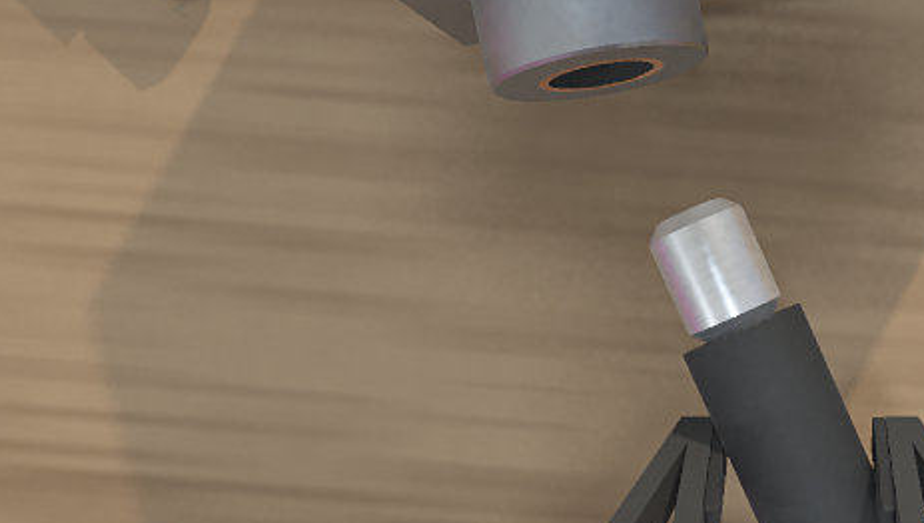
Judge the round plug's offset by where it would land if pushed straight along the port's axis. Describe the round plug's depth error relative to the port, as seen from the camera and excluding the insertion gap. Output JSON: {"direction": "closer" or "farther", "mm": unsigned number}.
{"direction": "closer", "mm": 2}

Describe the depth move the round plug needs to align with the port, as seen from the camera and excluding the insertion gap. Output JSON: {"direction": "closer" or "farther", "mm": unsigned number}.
{"direction": "farther", "mm": 2}

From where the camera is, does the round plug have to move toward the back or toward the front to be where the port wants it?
back

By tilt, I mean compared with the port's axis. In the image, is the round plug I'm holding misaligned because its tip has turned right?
No

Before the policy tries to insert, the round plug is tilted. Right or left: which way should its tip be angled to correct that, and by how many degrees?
Right, 13 degrees

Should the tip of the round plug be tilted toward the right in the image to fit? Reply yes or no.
yes

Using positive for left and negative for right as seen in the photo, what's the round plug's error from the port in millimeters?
-6 mm

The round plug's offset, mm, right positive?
6 mm
